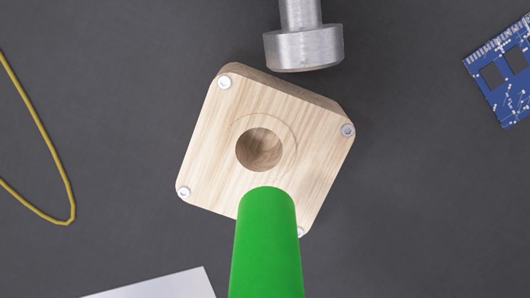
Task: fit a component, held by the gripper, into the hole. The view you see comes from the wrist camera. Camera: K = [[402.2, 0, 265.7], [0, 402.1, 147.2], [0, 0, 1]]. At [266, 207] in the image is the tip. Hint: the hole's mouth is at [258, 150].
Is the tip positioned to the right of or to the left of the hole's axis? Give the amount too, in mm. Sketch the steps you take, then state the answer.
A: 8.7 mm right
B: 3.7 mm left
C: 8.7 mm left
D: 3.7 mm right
Tip at [266, 207], hole at [258, 150]
Gap along the axis ≈ 41.7 mm
Pushed straight in, it lands at [266, 166]
Its miss has a component of 7.7 px to the right
Scale that way ≈ 2.06 px/mm
Offset = 7.7 / 2.06 = 3.7 mm
So: D

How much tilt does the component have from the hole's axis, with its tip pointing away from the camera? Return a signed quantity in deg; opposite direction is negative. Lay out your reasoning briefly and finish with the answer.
Tip at [266, 207]
30 mm back along its center line: [266, 260]
If it were straight, that would be at [266, 251]
The difference has a component of 9.5 px further from the camera
At about 2.62 px/mm, that's 9.5 / 2.62 = 3.6 mm
Its rear end leans asin(3.6 / 30) = 7° that way, so its tip points nearer to the camera
So: -7

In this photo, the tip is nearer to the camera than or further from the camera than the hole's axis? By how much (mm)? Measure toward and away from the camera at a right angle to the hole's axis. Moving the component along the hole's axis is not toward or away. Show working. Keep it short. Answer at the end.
Tip at [266, 207], hole at [258, 150]
Gap along the axis ≈ 41.7 mm
Pushed straight in, it lands at [266, 166]
Its miss has a component of 16.5 px further from the camera
Scale that way ≈ 1.91 px/mm
Offset = 16.5 / 1.91 = 8.6 mm
So: Further, 8.6 mm
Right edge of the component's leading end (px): [290, 207]
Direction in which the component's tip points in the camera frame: [0.00, -0.45, 0.89]
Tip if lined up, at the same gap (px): [257, 187]
